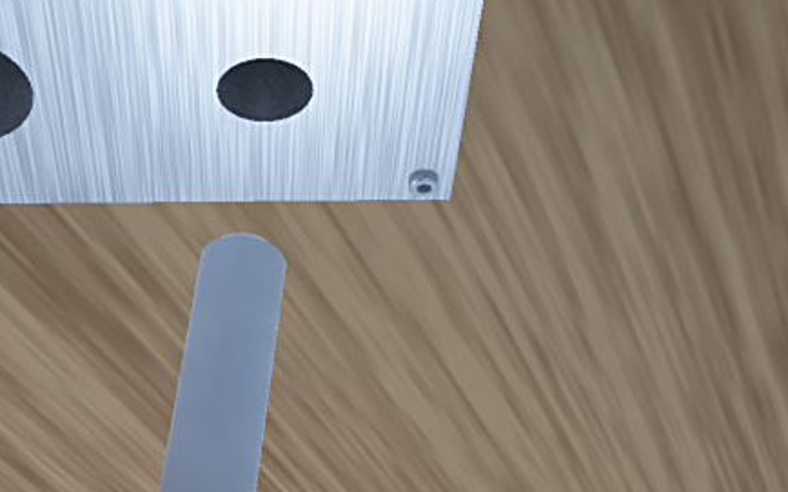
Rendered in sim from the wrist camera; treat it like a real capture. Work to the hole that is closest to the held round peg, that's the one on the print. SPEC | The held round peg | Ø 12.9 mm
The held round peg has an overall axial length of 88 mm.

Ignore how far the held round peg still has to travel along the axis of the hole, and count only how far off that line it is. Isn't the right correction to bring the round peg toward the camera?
No

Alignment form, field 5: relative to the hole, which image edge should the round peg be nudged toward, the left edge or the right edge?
Right edge

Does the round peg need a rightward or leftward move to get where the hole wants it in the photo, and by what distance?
Rightward, 3.4 mm

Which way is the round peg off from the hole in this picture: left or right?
left

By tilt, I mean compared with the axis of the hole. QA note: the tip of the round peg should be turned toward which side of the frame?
Left
